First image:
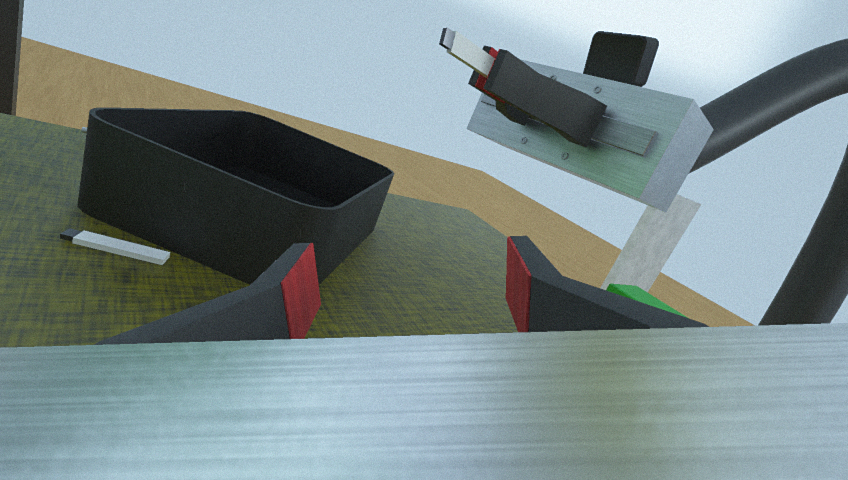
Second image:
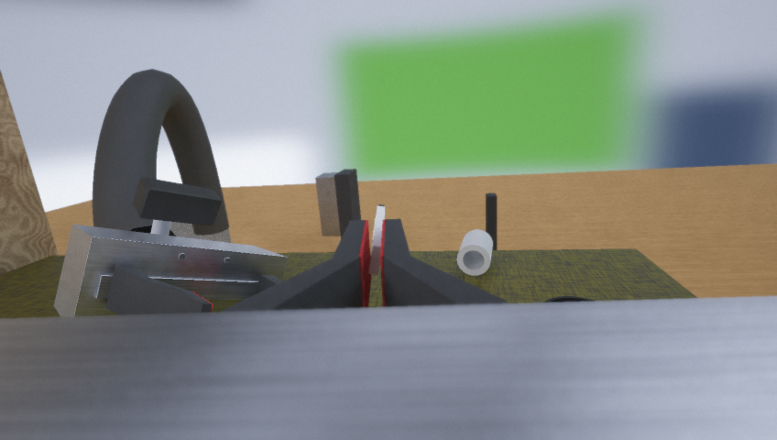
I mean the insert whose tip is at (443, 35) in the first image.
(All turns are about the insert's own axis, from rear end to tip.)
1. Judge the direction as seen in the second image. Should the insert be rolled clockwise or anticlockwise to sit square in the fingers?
anticlockwise
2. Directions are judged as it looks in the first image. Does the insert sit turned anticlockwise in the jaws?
yes
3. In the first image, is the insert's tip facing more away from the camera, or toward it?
toward
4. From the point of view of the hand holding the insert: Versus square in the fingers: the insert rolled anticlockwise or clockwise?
clockwise
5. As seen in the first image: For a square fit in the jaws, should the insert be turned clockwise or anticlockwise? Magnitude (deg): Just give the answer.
11.4° clockwise
